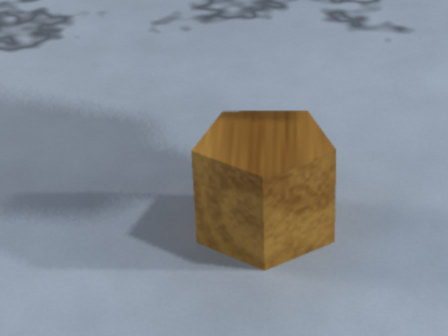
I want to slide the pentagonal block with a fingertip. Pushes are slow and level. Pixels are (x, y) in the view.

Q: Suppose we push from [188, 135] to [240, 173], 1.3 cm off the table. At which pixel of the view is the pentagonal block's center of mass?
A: [265, 185]

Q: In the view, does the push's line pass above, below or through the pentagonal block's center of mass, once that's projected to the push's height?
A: Through it

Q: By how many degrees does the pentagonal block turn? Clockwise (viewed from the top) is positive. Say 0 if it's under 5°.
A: 0
